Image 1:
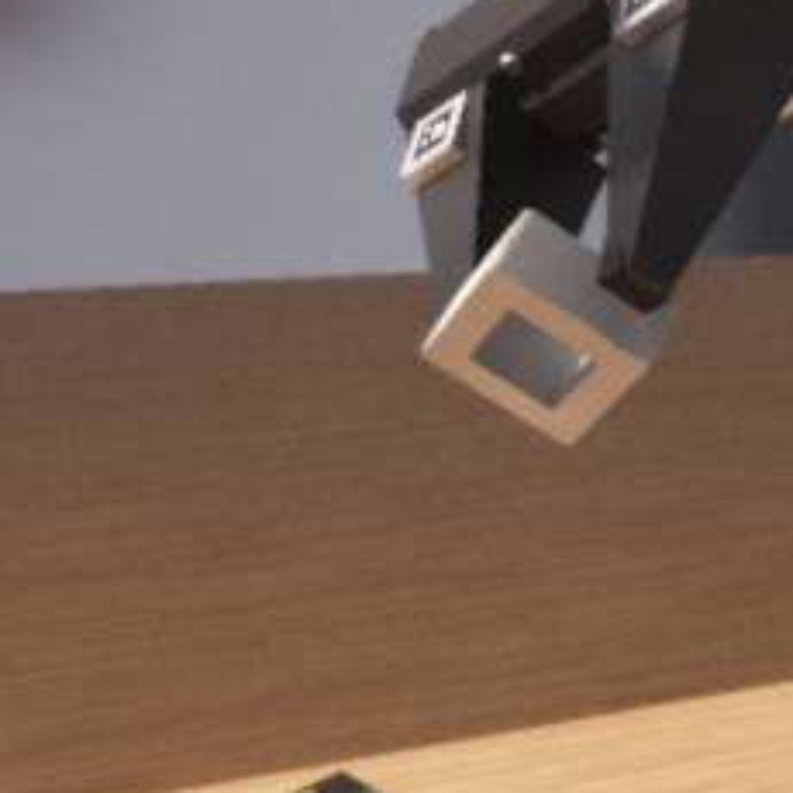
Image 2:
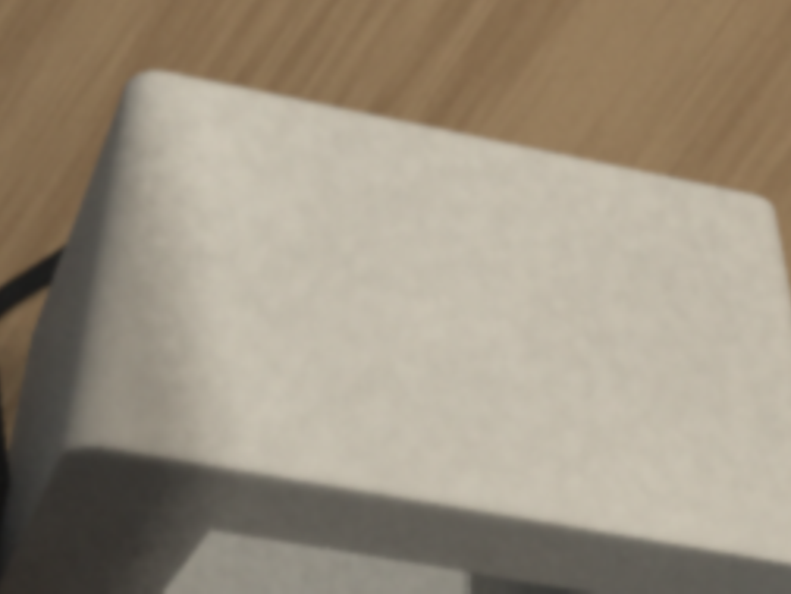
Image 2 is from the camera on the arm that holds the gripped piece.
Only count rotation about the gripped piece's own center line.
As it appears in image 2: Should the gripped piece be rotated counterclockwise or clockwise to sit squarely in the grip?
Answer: Counterclockwise

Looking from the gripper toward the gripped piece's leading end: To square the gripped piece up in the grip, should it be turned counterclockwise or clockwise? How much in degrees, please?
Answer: Counterclockwise, 15 deg

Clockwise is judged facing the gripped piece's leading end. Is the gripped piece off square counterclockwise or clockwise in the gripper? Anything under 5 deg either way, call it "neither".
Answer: Counterclockwise

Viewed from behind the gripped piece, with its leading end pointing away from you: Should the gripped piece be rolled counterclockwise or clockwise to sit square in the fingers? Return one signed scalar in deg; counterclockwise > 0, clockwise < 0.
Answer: 15
